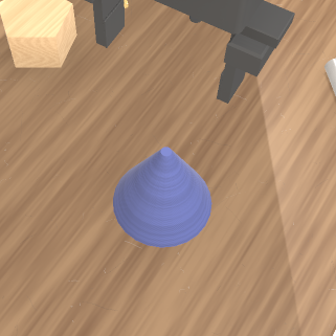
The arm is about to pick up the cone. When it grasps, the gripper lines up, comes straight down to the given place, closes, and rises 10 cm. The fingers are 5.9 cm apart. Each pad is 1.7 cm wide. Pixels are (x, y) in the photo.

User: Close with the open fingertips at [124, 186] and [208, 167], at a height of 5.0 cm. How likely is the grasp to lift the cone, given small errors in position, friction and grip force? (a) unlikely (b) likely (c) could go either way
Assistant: c
